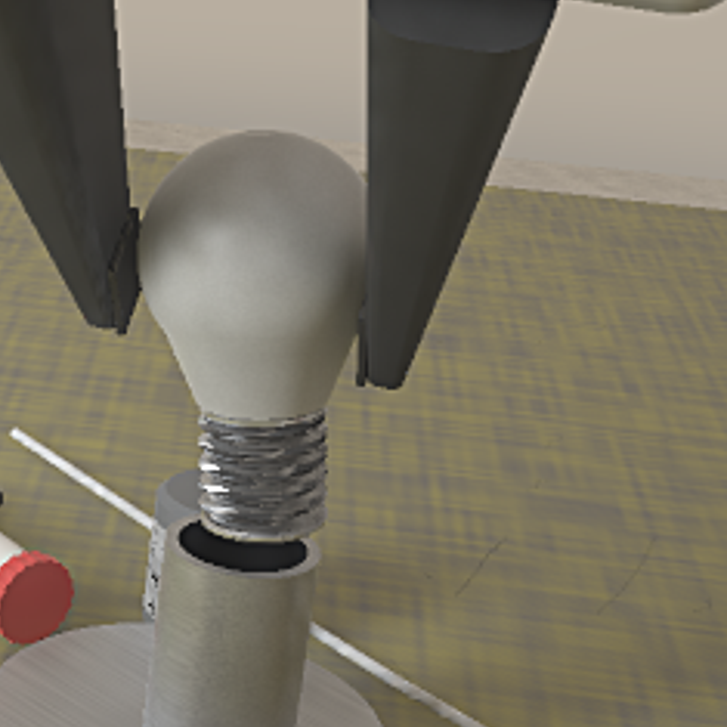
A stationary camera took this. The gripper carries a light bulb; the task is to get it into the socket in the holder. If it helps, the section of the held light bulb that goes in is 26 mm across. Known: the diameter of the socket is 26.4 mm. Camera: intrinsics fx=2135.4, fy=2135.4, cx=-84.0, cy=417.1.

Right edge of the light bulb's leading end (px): (322, 522)
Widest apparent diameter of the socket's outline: 131 px
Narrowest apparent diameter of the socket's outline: 53 px
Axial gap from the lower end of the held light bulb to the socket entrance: 6.2 mm
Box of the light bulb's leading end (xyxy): [204, 500, 322, 543]
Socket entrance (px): (242, 544)
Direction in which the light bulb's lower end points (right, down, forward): [0.06, 0.95, 0.32]
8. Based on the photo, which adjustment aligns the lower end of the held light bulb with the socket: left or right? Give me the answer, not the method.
Left
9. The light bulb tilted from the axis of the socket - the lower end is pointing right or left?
Right
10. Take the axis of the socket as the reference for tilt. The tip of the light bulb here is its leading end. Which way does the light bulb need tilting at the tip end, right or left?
Left
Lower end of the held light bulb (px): (263, 521)
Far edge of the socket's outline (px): (246, 518)
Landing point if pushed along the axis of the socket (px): (259, 549)
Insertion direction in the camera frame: [-0.06, 0.93, 0.37]
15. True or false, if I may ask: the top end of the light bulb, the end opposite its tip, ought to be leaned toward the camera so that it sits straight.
True
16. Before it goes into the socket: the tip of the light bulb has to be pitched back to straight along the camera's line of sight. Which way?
Away from the lens
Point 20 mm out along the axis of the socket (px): (254, 453)
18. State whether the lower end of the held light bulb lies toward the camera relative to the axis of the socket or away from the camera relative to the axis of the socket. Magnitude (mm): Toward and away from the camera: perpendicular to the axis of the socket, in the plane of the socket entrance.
Toward, 1.4 mm
